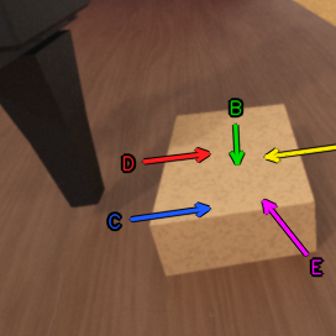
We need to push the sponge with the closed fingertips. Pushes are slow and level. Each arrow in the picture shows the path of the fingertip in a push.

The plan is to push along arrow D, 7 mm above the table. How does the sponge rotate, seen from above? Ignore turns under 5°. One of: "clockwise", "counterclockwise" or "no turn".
clockwise
